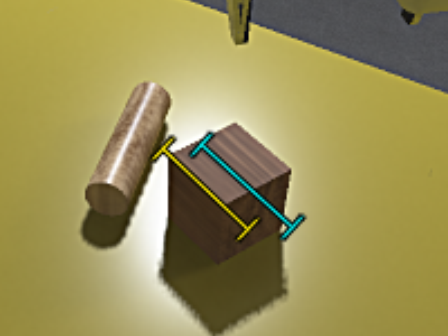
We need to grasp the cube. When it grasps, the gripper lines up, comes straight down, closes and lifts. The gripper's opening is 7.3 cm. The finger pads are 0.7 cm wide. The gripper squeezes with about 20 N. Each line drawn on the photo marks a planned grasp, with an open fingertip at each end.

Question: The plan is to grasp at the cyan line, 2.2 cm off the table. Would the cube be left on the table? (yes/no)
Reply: no
